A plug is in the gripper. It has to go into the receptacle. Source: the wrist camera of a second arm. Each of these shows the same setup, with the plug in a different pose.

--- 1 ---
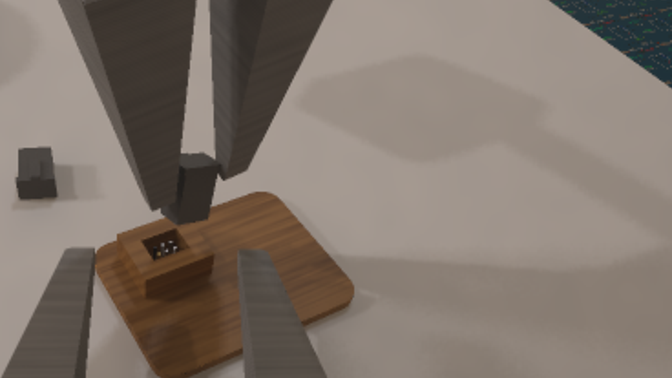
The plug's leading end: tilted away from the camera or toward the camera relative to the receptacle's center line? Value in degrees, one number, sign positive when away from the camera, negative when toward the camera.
-20
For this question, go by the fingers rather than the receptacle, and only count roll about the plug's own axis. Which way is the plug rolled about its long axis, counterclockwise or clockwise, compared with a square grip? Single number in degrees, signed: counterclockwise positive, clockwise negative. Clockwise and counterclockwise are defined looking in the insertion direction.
11

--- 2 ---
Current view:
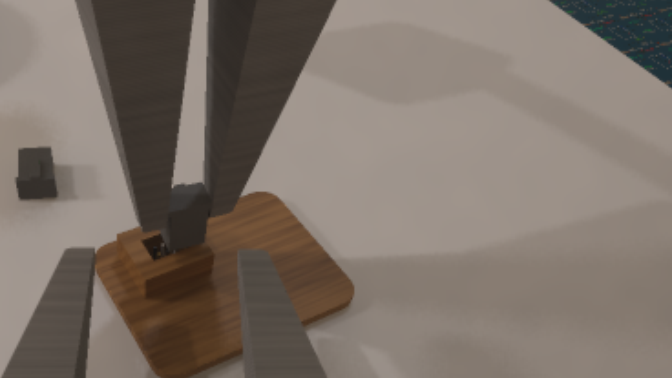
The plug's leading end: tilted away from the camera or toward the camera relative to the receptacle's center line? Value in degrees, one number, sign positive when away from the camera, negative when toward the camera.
1
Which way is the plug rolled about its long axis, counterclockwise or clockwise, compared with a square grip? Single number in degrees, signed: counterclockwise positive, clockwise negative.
0

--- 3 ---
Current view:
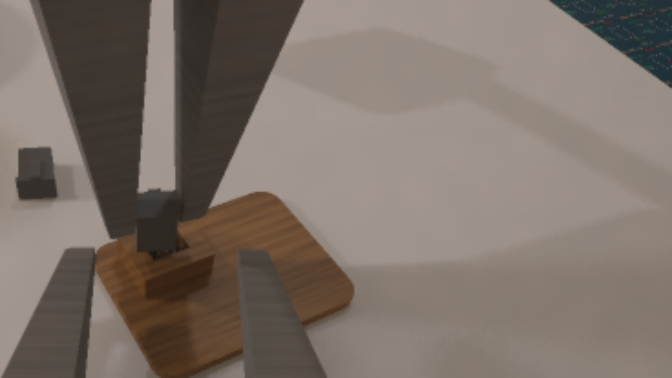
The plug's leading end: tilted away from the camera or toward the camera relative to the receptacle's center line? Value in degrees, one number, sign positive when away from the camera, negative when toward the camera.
8
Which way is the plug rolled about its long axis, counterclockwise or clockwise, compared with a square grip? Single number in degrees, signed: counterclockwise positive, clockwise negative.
-14

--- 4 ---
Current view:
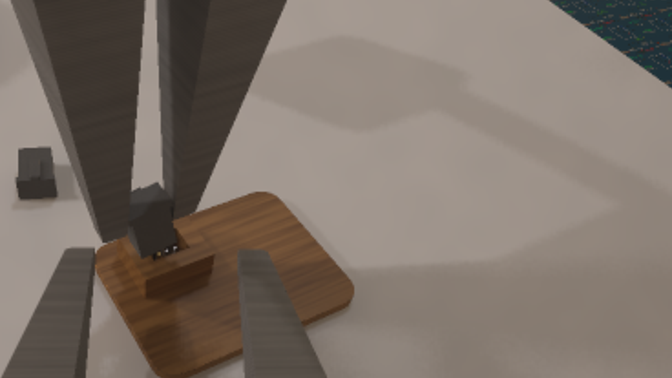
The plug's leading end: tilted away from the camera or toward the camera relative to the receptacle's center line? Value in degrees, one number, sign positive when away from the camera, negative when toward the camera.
3
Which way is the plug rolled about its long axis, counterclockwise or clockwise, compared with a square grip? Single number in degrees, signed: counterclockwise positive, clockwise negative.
1
